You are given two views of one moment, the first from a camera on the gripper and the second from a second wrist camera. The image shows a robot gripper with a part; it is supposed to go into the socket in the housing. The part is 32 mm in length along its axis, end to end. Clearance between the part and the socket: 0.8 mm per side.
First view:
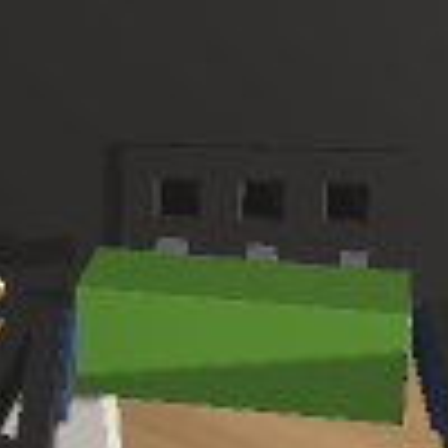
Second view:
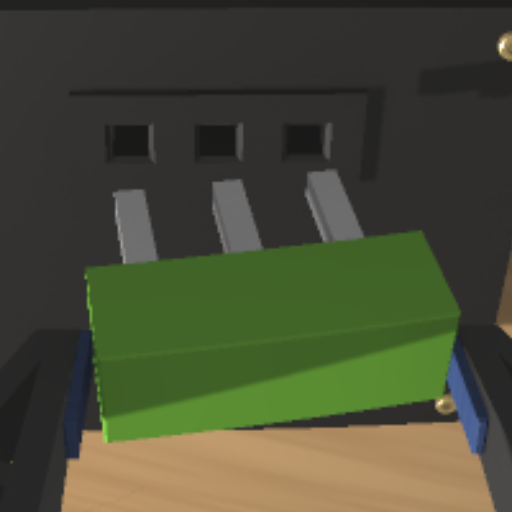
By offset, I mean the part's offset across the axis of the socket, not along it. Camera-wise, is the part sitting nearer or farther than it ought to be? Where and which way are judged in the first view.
farther

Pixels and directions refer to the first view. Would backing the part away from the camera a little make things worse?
Yes

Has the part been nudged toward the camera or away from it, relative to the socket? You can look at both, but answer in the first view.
Away from it

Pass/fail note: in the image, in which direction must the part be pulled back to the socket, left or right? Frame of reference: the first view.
Right

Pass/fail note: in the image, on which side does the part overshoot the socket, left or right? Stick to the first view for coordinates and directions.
Left

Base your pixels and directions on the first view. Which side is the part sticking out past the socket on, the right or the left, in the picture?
left

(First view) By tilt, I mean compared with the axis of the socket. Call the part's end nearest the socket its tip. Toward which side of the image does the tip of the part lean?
Right

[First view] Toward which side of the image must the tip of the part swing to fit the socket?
Left

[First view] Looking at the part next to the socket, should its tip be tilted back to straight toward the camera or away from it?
Its tip should be tilted back toward the camera.

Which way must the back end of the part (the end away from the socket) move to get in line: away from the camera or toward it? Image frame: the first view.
Away from the camera
